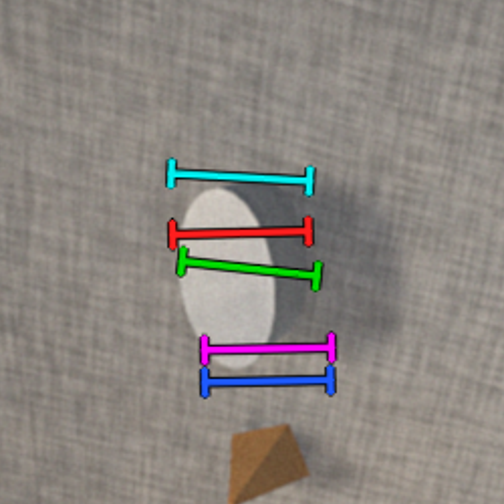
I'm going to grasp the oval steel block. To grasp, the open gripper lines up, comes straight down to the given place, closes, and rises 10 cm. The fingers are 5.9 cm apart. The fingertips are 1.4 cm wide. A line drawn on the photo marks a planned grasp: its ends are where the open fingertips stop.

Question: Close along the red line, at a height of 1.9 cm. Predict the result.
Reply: It's held firmly, and lifts cleanly.
